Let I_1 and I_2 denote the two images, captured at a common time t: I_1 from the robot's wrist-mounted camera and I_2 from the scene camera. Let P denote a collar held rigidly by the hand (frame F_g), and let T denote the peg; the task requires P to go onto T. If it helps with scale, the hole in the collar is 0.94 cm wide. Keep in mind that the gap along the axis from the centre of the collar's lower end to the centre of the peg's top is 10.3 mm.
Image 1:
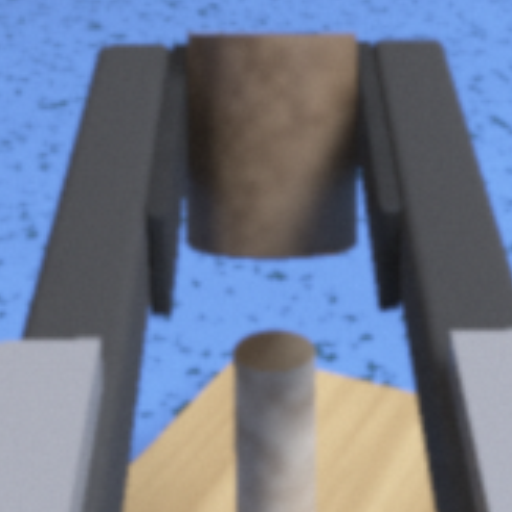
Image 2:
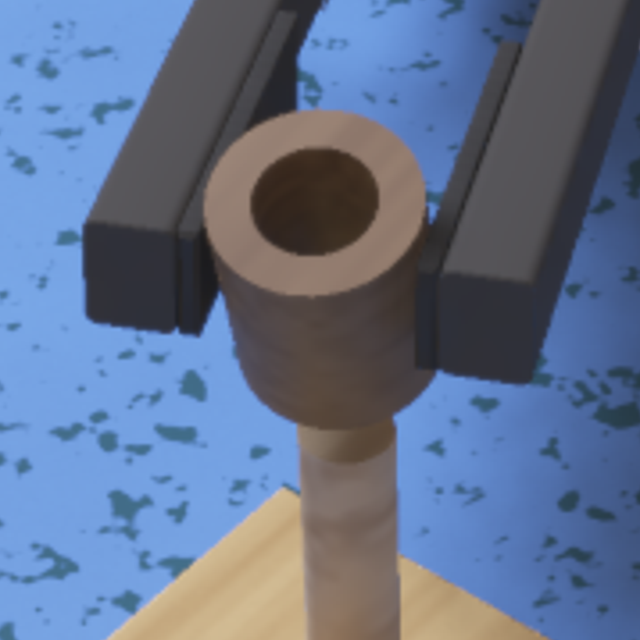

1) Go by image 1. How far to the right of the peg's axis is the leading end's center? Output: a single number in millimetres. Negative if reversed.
0.0
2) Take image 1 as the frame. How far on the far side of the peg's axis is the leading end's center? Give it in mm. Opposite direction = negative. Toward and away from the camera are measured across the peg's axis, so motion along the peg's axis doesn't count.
0.9
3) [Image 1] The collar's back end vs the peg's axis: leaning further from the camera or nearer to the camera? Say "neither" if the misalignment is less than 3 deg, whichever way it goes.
Further
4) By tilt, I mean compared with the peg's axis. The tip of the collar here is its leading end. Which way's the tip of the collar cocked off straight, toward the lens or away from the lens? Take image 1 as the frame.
Toward
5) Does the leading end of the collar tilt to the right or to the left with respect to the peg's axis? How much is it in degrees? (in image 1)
Left, 1 deg
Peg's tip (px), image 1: (274, 350)
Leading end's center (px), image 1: (272, 245)
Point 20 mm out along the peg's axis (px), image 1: (271, 151)
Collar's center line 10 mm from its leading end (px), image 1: (272, 138)
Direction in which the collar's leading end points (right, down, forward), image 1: [0.00, 1.00, -0.08]
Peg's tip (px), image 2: (346, 429)
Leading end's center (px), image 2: (341, 340)
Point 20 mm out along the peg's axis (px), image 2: (340, 238)
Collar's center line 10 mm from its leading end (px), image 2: (328, 272)
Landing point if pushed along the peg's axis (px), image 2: (344, 437)
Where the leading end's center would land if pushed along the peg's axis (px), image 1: (273, 345)
